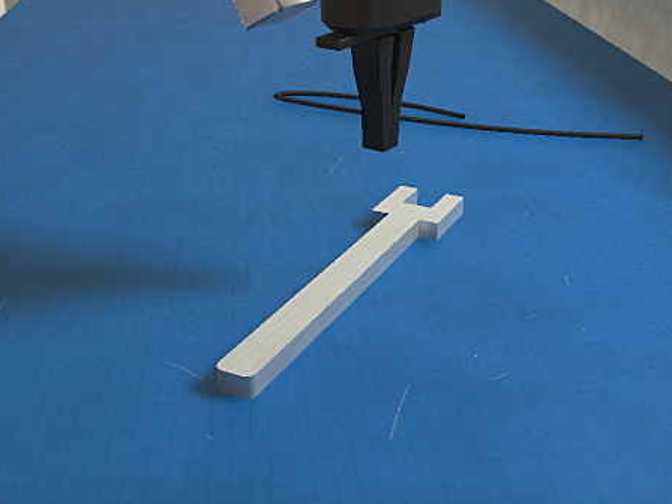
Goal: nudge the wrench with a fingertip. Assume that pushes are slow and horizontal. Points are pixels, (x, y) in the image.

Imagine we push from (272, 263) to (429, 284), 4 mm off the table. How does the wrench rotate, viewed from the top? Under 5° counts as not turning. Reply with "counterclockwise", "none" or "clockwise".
counterclockwise
